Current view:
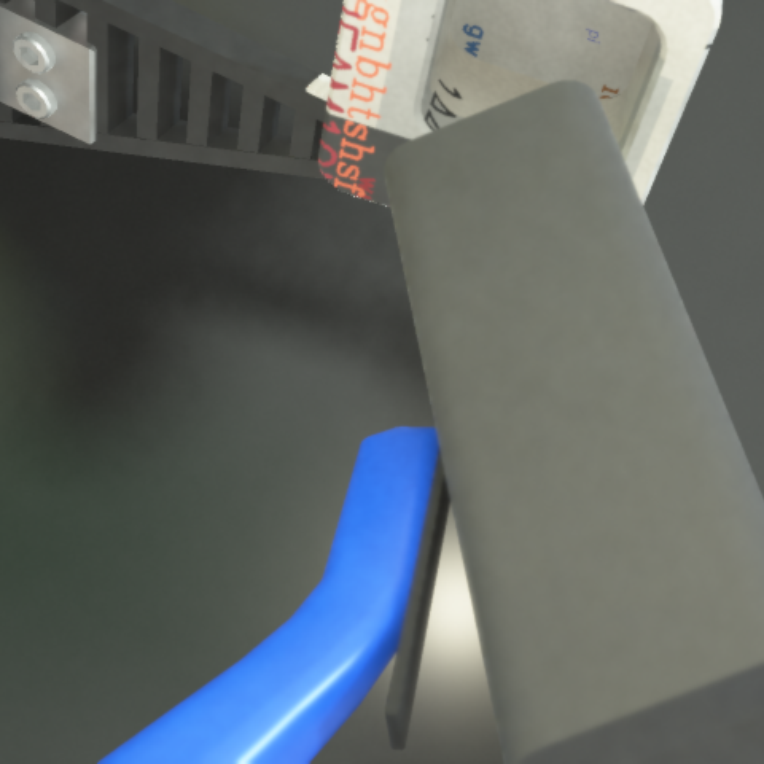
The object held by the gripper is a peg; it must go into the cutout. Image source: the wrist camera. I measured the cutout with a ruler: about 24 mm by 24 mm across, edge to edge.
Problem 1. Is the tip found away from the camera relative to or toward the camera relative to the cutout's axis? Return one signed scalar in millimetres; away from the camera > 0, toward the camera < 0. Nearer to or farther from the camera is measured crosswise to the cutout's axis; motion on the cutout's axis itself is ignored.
5.1
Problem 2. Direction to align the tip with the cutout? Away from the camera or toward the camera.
Toward
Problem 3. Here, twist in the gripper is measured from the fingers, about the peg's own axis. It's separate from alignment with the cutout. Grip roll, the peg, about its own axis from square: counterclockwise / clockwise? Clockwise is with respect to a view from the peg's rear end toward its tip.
Counterclockwise
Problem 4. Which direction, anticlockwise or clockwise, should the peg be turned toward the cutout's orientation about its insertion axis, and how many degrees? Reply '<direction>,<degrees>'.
clockwise,34
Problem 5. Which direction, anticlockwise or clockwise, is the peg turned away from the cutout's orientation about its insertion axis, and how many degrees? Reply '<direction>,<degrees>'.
anticlockwise,34
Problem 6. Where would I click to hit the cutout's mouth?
(536, 83)
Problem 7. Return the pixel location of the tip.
(518, 194)
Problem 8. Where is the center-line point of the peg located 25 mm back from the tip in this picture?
(570, 359)
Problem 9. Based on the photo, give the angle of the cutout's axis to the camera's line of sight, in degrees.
34
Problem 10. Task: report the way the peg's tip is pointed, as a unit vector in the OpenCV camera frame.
[-0.26, -0.73, 0.63]
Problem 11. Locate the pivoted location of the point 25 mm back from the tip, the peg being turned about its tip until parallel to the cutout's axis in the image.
(478, 356)
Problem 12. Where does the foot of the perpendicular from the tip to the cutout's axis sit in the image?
(518, 154)
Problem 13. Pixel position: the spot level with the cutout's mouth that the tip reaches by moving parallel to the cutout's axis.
(536, 121)
